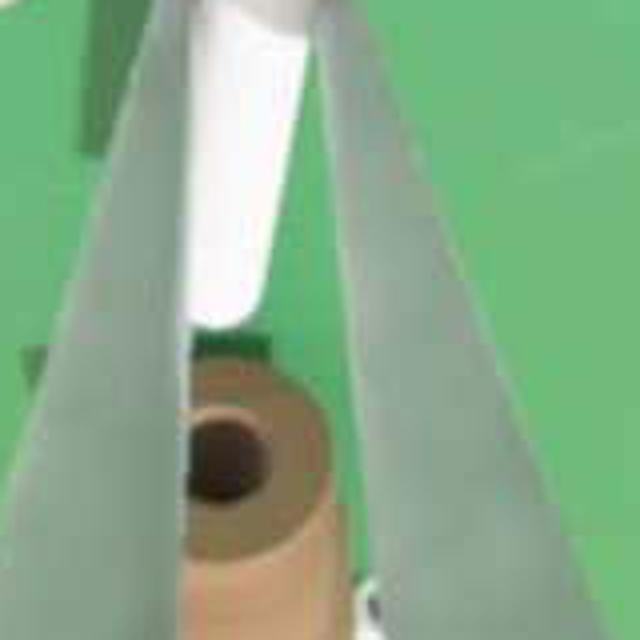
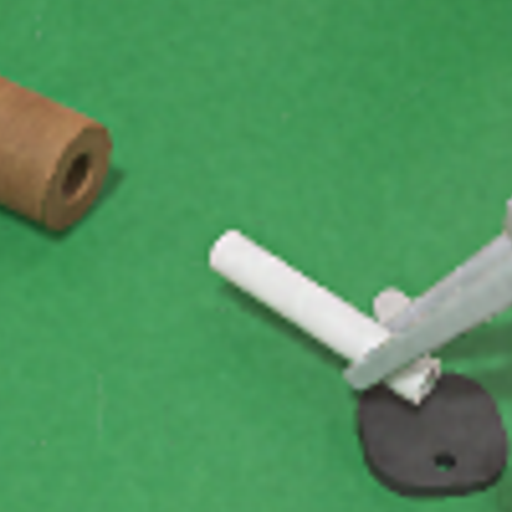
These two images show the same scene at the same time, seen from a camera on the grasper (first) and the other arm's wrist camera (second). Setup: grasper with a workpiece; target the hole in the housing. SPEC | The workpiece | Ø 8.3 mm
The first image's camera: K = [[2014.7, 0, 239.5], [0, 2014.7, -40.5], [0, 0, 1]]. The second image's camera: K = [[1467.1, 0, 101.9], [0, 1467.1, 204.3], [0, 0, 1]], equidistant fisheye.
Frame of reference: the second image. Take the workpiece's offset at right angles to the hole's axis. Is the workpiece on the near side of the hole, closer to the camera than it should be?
Yes
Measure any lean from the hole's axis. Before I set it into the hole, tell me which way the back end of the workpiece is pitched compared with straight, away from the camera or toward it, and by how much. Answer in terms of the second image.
Toward the camera by 4.0°
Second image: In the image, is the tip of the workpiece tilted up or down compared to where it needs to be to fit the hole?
up
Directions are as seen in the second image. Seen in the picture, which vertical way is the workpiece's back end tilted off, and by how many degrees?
Down, 6.4°
